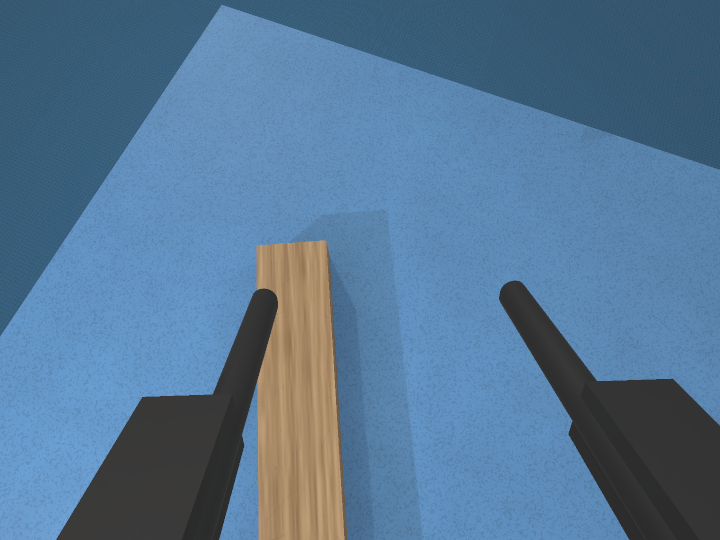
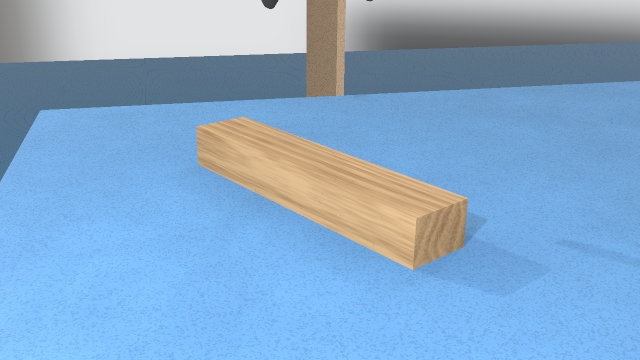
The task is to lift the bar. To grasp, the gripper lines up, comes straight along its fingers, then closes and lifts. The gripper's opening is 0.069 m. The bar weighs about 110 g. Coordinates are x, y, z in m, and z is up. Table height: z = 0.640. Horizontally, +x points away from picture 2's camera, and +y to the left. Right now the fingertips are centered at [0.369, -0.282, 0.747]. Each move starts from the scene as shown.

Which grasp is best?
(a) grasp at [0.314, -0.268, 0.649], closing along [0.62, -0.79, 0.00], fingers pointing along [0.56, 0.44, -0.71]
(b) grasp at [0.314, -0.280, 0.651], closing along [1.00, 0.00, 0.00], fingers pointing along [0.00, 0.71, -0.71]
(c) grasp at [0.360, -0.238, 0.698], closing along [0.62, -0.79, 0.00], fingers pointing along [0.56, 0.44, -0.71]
(a)
